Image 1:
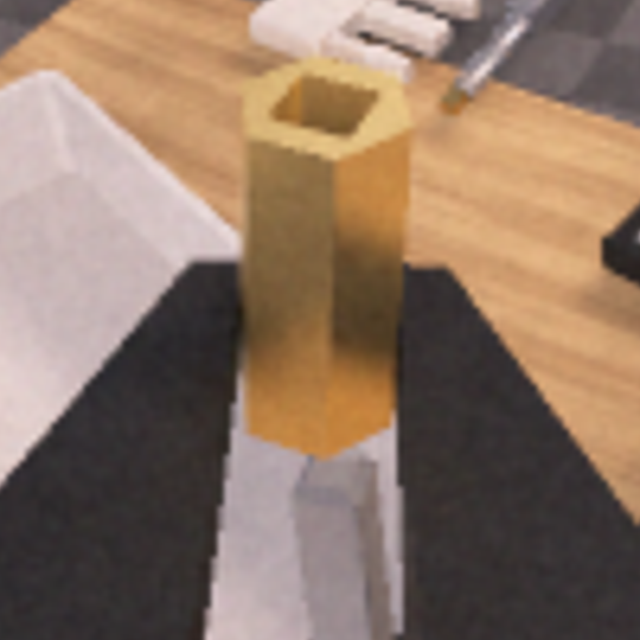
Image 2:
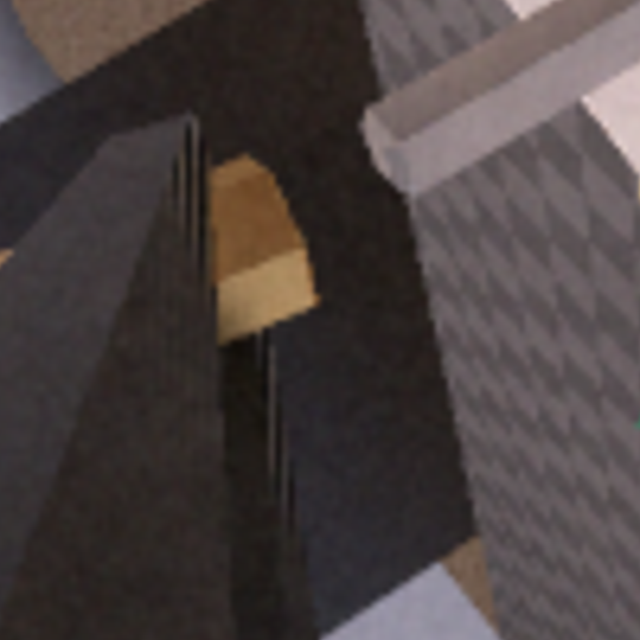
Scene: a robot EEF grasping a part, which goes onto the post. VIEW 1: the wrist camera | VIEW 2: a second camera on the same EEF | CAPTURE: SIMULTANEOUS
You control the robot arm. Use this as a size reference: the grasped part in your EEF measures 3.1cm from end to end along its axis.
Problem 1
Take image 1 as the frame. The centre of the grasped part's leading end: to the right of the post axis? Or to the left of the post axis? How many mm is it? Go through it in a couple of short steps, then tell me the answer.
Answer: Leading end at [315, 404], post at [332, 471]
Gap along the axis ≈ 10.1 mm
Pushed straight on, it lands at [326, 485]
Its miss has a component of 7.8 px left
Scale that way ≈ 11.34 px/mm
Offset = 7.8 / 11.34 = 0.7 mm
Answer: 0.7 mm left

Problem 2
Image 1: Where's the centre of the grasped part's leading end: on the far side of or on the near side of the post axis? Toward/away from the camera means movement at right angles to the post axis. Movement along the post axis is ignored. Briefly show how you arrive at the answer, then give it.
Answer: Image 1: leading end at [315, 404], post at [332, 471]
Image 2: leading end at [282, 228], post at [379, 158]
Let g be the gap along the axis, d the offset away from image 1's camera, and s the offset to the right in image 1
s ≈ -0.7 mm
In image 1 it looks 5.9 mm out along the axis: 0.7 g + 0.71 d = 5.9
In image 2 it looks 9.7 mm out along the axis: 0.98 g + 0.17 d - 0.06 s = 9.7
Solving: g = 10.1 mm, d = -1.7 mm
Answer: near side

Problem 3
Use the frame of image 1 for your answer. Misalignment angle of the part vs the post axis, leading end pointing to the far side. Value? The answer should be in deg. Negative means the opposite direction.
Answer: +1

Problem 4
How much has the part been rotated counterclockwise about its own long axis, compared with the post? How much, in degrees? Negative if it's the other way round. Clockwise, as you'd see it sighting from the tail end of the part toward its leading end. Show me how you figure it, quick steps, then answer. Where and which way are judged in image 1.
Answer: Across its leading end, its midline runs from [244, 382] to [387, 426]
Matched to the post, that would run from [241, 386] to [390, 421]
So it's rolled about 6° clockwise
Answer: -6

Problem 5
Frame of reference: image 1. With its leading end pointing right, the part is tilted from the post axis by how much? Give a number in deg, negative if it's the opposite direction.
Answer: -7

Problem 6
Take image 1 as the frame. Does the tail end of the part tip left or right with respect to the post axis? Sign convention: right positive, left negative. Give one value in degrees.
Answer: +7
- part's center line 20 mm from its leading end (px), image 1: [321, 219]
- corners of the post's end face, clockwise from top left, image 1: [313, 447], [368, 455], [351, 496], [295, 487]
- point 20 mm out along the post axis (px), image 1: [310, 303]
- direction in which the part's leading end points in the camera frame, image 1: [0.02, 0.89, 0.45]
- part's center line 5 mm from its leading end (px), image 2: [227, 251]
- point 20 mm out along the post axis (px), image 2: [170, 274]
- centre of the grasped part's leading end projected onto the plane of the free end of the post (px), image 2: [388, 169]
